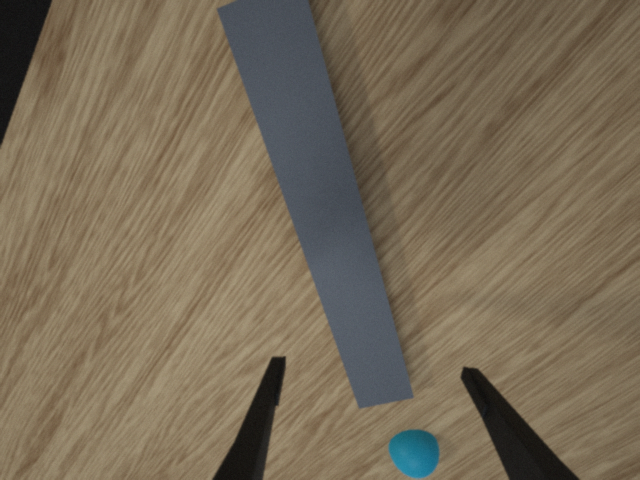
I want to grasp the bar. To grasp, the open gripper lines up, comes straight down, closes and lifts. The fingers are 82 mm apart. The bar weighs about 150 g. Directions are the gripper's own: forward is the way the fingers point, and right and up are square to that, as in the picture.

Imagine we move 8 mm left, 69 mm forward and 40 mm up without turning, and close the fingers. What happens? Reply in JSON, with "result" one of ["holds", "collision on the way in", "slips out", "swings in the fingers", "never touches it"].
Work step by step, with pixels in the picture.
Open fingertips: (289, 232) and (416, 238)
Their height above the table: 7 mm
Way in: clear.
The fingers overlap it by 8 mm from their tips.
Width at the pads: 47 mm
Once gripped, the pads press on it about 20° from head-on.
Weight: about 150 g
Center of mass: (337, 242), 5 mm horizontally from the middle of where it's gripped
The pads can hold that.
Answer: {"result": "holds"}

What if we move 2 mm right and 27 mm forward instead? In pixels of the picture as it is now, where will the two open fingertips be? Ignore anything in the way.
(297, 325) and (444, 333)

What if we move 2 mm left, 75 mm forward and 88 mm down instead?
(296, 379) and (397, 385)

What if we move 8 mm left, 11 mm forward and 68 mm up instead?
(271, 215) and (465, 225)

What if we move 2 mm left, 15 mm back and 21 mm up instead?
(274, 347) and (481, 359)
